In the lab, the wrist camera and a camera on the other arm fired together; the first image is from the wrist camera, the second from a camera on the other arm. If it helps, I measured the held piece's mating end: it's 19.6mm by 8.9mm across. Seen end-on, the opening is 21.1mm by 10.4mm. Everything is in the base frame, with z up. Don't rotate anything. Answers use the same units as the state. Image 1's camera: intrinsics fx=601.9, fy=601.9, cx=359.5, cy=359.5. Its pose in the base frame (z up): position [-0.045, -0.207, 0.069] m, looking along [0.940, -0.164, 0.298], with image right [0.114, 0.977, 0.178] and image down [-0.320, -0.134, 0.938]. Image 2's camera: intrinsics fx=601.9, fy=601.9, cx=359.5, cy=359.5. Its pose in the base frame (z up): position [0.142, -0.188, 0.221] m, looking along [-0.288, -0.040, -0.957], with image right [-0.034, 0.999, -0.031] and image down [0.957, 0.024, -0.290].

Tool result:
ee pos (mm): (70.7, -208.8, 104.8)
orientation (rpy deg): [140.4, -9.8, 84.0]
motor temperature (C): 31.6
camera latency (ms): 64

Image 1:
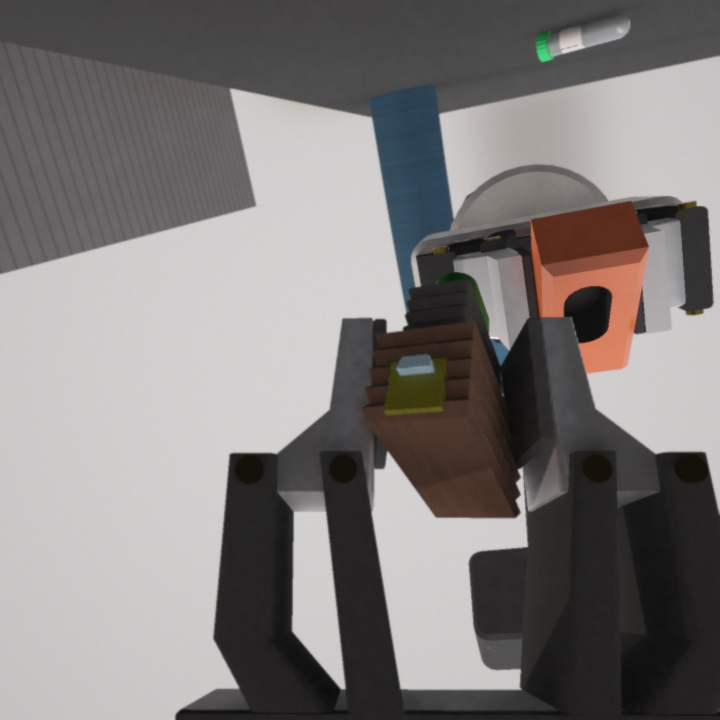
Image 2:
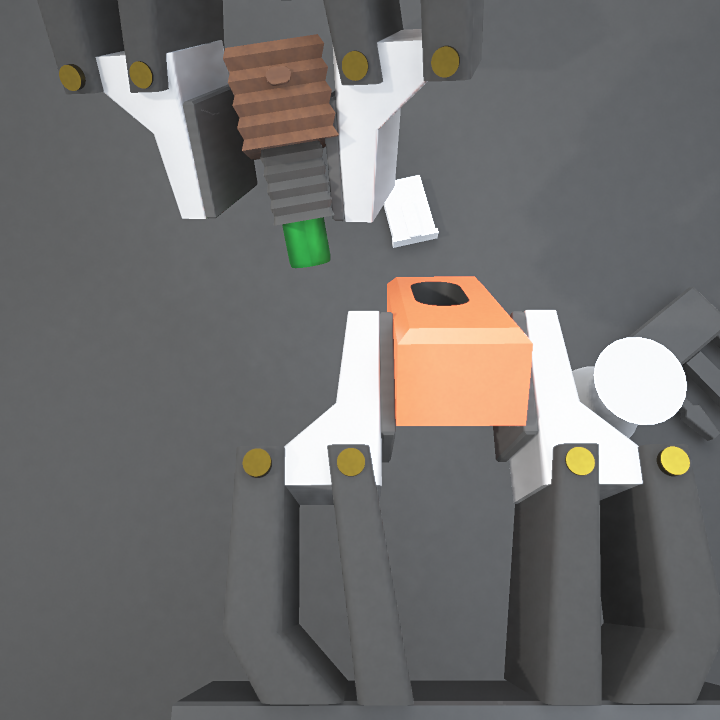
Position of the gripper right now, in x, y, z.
(70.7, -208.8, 104.8)

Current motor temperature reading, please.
31.6 C
